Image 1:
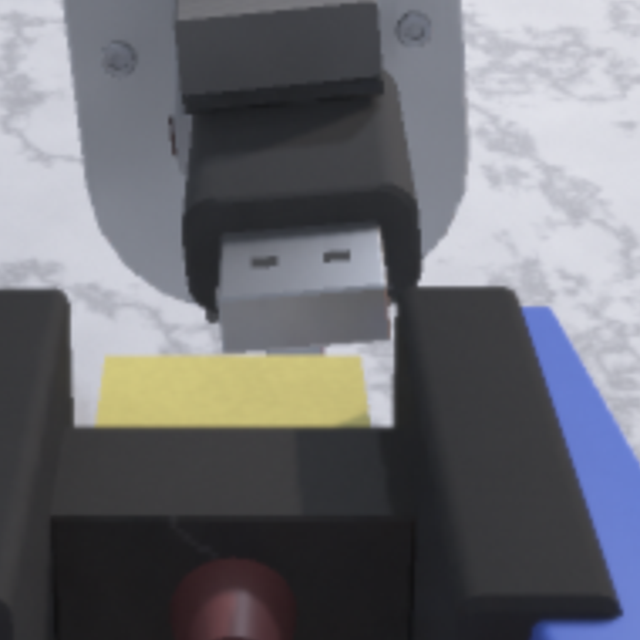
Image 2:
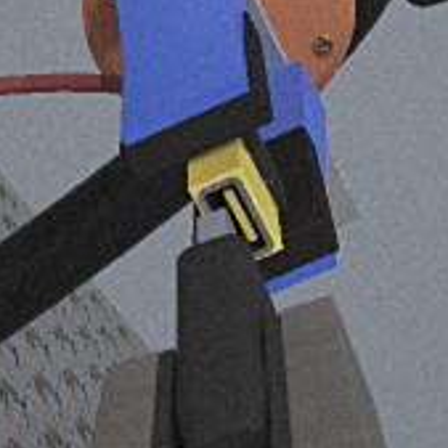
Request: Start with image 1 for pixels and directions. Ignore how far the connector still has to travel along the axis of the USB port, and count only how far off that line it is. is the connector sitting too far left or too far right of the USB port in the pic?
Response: too far right
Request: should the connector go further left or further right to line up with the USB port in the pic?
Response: further left
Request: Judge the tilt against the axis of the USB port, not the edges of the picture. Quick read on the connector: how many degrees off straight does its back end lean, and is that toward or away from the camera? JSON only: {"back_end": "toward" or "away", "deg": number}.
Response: {"back_end": "toward", "deg": 2}
